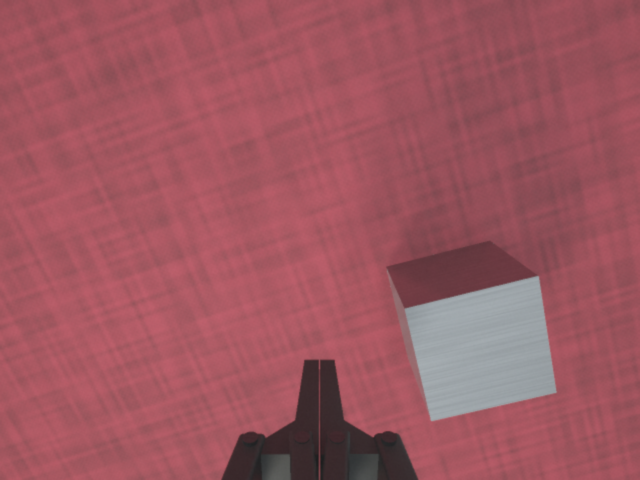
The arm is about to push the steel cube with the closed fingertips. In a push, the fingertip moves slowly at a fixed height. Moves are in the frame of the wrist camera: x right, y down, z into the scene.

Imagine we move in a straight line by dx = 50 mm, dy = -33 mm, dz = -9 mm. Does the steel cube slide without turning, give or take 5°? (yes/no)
no
